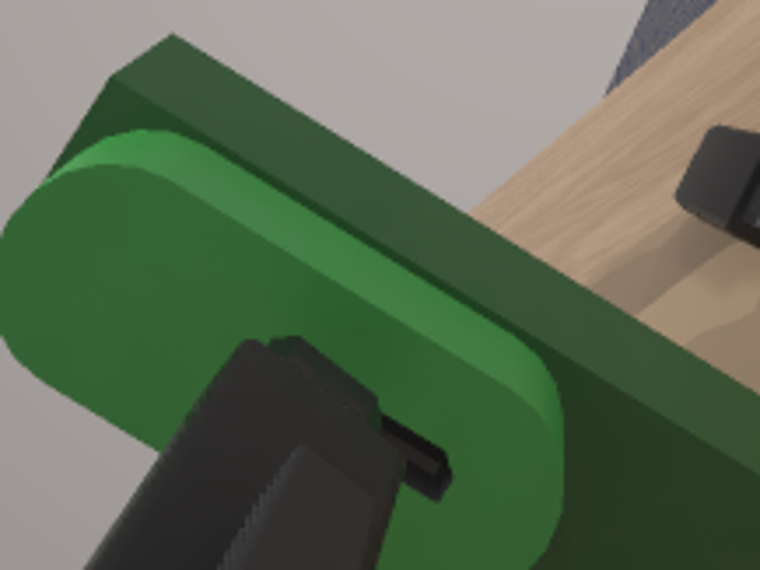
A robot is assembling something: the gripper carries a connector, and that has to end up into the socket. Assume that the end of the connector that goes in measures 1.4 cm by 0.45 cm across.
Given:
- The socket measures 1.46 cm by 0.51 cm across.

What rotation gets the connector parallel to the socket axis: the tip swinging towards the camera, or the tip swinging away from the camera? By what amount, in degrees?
0 degrees

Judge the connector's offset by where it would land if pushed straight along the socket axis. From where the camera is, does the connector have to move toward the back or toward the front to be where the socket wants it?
back

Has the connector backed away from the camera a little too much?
No

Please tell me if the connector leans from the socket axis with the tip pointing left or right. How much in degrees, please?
right, 3 degrees

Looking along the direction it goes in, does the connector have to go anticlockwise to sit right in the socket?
Yes

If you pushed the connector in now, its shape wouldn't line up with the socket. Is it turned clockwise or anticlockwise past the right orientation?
It's turned clockwise past it.

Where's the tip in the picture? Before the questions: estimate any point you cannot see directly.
[325, 382]

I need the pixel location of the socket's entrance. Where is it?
[392, 447]

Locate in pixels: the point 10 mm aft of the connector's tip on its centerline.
[299, 438]

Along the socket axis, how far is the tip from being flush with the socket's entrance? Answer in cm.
0.5 cm

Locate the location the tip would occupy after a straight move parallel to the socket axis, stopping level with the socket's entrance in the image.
[334, 356]
